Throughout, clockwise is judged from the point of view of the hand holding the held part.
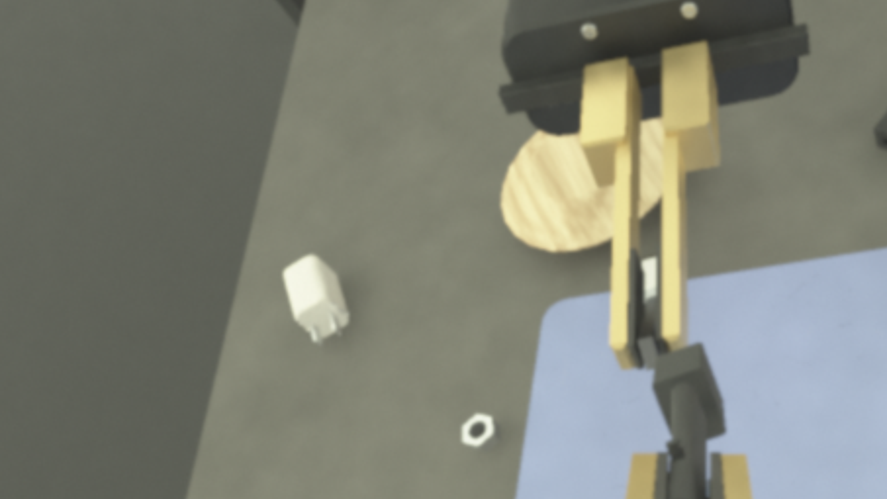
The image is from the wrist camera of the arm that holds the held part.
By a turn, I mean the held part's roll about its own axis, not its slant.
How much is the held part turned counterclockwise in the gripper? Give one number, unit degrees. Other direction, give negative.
20.1
